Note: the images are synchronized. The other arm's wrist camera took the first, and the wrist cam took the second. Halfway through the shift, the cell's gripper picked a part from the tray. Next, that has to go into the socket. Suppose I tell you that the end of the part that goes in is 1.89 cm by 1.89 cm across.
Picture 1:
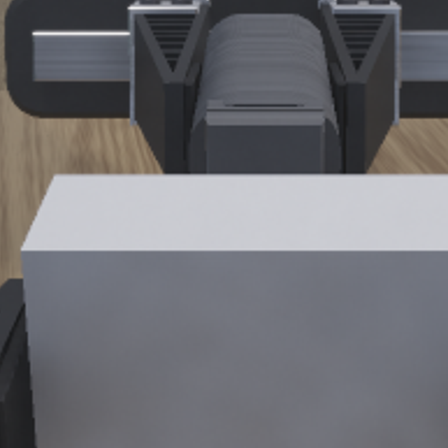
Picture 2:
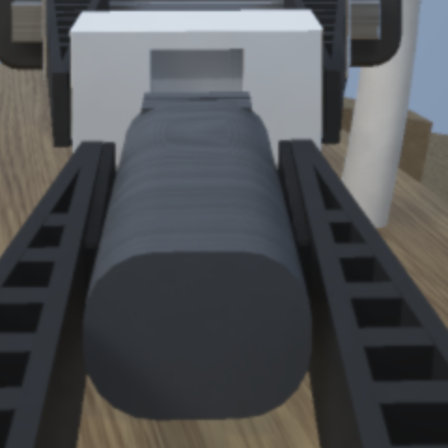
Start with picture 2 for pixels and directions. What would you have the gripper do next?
It's lined up and straight, so push it straight in.
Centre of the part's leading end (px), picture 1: x=265, y=176
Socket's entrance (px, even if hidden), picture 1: x=265, y=272
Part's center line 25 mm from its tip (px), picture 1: x=265, y=117
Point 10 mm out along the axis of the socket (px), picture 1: x=265, y=235
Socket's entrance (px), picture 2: x=196, y=95
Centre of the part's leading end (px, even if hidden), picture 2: x=197, y=141
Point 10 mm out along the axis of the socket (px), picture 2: x=196, y=110
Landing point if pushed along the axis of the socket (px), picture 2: x=196, y=93
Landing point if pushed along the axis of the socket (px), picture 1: x=265, y=269
